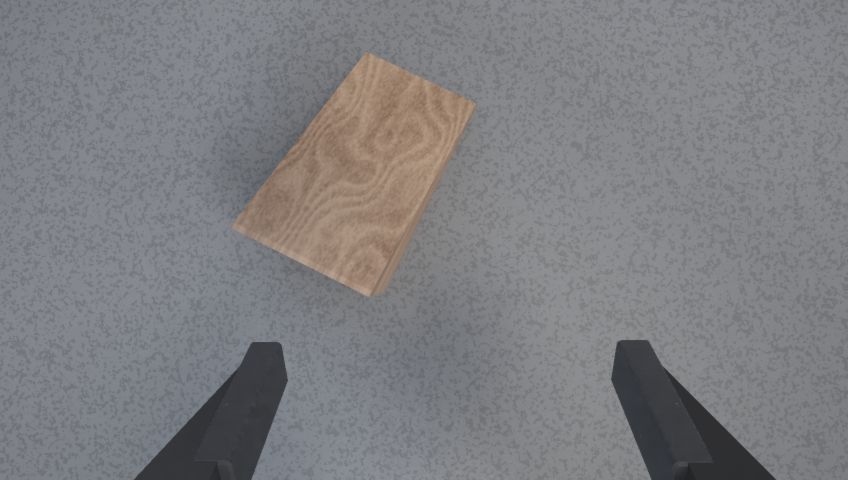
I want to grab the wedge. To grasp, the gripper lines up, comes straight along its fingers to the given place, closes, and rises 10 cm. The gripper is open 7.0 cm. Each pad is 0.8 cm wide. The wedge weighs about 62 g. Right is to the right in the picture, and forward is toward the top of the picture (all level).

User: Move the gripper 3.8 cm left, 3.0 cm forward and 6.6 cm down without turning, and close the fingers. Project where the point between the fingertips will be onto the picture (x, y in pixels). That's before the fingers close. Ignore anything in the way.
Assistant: [335, 238]

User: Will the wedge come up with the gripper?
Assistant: Yes.
